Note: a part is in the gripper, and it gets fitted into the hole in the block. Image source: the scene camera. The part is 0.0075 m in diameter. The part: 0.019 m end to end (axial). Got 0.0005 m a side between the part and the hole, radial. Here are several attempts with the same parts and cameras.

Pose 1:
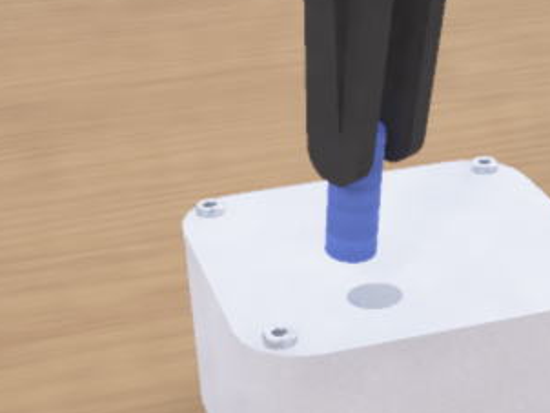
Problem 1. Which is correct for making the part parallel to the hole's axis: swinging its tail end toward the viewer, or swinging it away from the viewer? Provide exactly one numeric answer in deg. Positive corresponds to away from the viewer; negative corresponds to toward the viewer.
5
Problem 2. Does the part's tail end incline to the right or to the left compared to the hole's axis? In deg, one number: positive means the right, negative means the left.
5
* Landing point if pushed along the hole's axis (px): (353, 305)
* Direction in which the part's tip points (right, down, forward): [-0.08, 0.84, 0.54]

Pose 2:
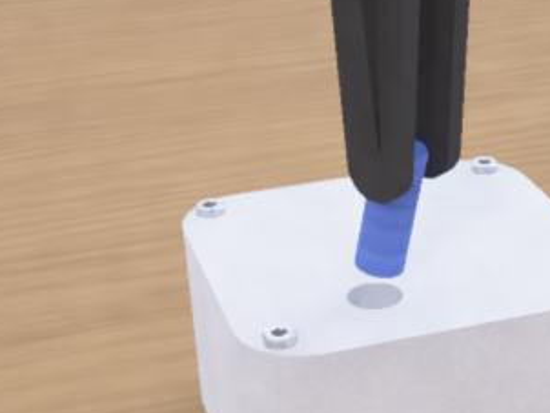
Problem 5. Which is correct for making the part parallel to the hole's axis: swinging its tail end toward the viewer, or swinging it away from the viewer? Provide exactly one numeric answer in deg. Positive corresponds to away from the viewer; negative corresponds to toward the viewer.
3
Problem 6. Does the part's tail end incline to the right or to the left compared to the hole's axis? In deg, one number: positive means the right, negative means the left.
11
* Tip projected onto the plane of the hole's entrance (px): (380, 292)
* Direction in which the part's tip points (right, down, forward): [-0.18, 0.84, 0.51]

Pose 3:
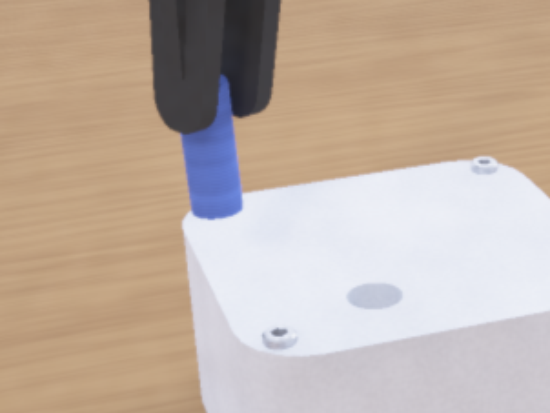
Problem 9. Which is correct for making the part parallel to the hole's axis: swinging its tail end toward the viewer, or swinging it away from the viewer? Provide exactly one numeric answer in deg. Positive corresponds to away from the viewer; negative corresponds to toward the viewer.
-2
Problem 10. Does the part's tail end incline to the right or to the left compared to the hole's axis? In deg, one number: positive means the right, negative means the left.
-2
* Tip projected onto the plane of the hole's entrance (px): (225, 286)
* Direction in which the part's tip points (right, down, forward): [0.06, 0.89, 0.45]

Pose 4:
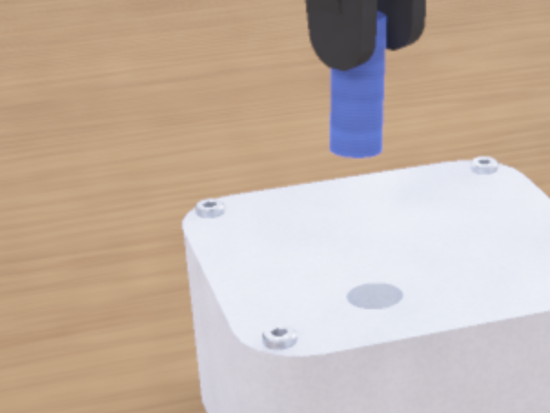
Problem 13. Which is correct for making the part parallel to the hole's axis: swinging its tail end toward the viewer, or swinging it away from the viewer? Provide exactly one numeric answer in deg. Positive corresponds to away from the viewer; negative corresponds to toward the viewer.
-4
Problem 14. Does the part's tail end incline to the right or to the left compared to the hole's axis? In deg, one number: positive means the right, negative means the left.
4
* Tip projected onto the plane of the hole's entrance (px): (361, 282)
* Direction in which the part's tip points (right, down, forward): [-0.05, 0.91, 0.41]

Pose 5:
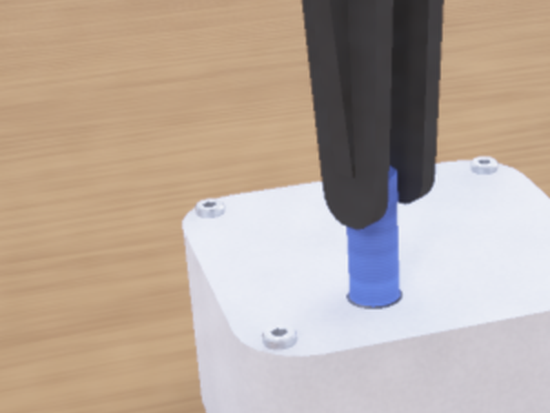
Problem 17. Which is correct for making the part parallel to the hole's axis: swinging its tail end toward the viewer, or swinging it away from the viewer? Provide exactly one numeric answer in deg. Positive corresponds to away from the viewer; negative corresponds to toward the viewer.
0
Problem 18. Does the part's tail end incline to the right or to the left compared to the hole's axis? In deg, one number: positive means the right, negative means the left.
0
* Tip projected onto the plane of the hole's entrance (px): (374, 295)
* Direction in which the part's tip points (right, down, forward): [0.01, 0.88, 0.48]
